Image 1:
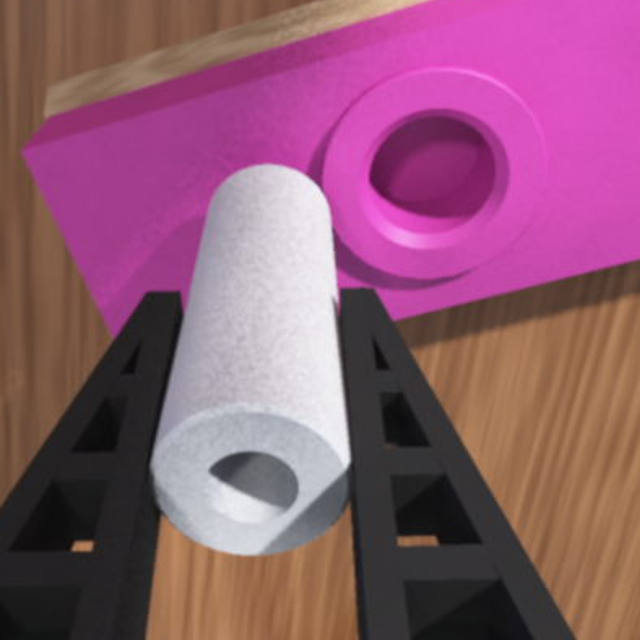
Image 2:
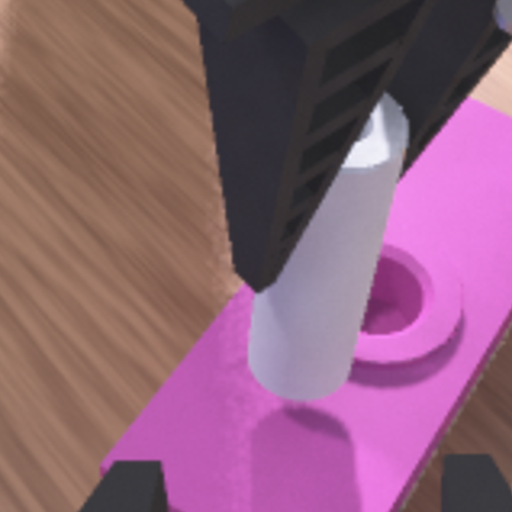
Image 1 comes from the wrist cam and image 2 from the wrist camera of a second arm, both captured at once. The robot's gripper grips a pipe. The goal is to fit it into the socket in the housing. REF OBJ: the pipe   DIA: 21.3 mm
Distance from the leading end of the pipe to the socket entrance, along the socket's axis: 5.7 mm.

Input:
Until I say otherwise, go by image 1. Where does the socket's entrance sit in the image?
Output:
(433, 181)

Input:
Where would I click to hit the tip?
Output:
(268, 222)

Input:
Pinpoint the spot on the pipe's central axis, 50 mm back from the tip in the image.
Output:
(257, 400)

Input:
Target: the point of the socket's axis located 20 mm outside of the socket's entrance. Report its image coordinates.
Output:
(452, 231)

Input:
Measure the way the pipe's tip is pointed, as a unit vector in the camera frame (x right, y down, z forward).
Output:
[0.00, -0.50, 0.87]

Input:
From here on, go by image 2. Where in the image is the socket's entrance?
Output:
(375, 288)

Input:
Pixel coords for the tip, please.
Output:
(299, 357)

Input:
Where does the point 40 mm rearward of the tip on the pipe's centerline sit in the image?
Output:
(323, 226)

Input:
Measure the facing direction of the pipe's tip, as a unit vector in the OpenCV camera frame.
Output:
[-0.14, 0.49, 0.86]

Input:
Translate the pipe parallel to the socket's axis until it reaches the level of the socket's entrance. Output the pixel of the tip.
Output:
(297, 372)

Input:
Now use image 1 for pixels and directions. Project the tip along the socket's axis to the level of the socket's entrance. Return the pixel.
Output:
(269, 208)
